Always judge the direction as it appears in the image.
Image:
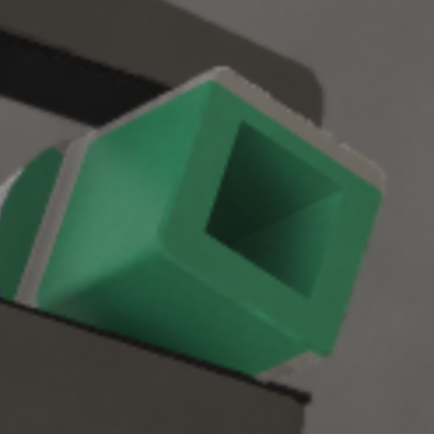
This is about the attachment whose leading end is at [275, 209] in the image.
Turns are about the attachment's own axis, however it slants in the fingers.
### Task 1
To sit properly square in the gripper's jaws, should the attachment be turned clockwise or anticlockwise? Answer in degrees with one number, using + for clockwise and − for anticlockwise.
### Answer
-15
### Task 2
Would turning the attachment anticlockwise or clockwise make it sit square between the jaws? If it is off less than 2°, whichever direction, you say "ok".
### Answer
Anticlockwise
